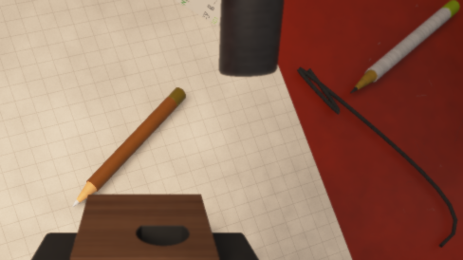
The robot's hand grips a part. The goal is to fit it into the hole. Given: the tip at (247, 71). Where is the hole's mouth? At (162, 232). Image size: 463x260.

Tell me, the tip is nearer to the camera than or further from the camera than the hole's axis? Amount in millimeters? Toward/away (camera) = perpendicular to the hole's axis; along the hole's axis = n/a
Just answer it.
Further, 4.1 mm

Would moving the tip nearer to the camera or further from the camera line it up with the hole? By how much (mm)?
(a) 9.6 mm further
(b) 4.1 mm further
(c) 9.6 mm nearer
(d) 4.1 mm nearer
d

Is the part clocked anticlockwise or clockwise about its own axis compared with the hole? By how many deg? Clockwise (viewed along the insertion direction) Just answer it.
0°

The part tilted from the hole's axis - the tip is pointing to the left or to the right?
Right

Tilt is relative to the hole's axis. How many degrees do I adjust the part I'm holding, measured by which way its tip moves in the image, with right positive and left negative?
-3°
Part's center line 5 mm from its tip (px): (249, 38)
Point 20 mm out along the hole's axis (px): (165, 130)
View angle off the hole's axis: 62°
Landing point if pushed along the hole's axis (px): (229, 227)
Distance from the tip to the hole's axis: 13.8 mm
